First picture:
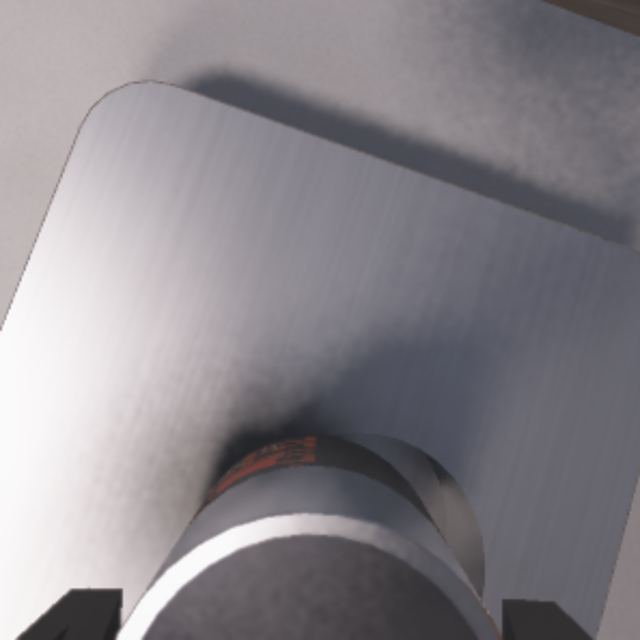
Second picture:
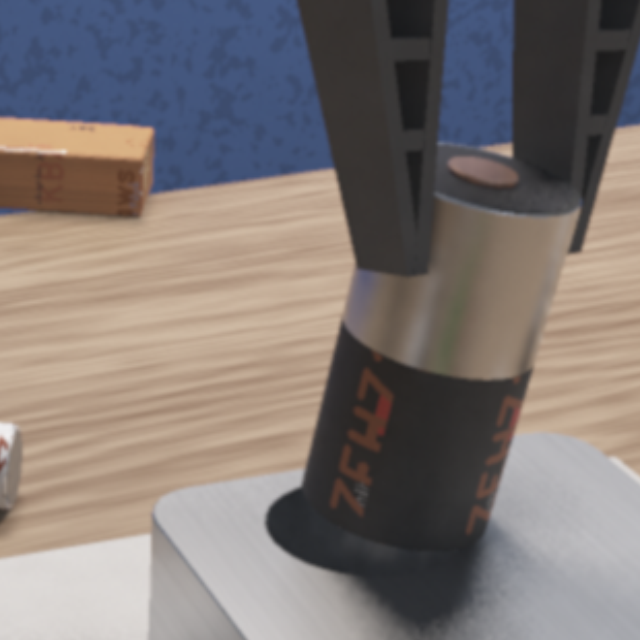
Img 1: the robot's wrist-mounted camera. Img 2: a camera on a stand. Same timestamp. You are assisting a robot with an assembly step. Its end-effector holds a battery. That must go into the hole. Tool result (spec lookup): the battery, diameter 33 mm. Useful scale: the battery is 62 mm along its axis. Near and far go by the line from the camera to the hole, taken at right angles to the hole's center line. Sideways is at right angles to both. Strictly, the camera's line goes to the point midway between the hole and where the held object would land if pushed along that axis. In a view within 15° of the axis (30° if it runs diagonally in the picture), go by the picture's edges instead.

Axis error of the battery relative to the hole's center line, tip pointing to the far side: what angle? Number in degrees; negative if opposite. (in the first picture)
+8
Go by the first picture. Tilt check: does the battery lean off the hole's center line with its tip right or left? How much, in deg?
right, 4°
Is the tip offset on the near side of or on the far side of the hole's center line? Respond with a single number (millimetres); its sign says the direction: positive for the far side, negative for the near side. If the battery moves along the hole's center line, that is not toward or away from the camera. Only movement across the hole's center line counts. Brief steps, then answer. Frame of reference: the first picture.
The first picture: tip at [312, 570], hole at [358, 568]
The second picture: tip at [393, 504], hole at [363, 526]
Let g be the gap along the axis, d the offset away from the first picture's camera, and s the offset to the right in the first picture
s ≈ -5.4 mm
In the first picture it looks -2.9 mm out along the axis: 0.32 g + 0.95 d + 0.05 s = -2.9
In the second picture it looks 4.2 mm out along the axis: 0.87 g + 0.13 d - 0.47 s = 4.2
Solving: g = 2.4 mm, d = -3.6 mm
Final answer: -3.6
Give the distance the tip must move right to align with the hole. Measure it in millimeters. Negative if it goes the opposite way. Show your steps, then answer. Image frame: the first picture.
Tip at [312, 570], hole at [358, 568]
Gap along the axis ≈ 2.5 mm
Pushed straight in, it lands at [310, 564]
Its miss has a component of 41.8 px left
Scale that way ≈ 7.77 px/mm
Offset = 41.8 / 7.77 = 5.4 mm
Final answer: +5.4
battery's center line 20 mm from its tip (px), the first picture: [311, 609]
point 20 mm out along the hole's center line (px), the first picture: [388, 623]
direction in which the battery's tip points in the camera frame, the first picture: [0.01, 0.26, 0.97]
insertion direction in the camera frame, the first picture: [-0.13, 0.17, 0.98]
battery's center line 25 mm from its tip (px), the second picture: [428, 376]
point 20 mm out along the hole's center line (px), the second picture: [372, 423]
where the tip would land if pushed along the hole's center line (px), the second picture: [392, 516]
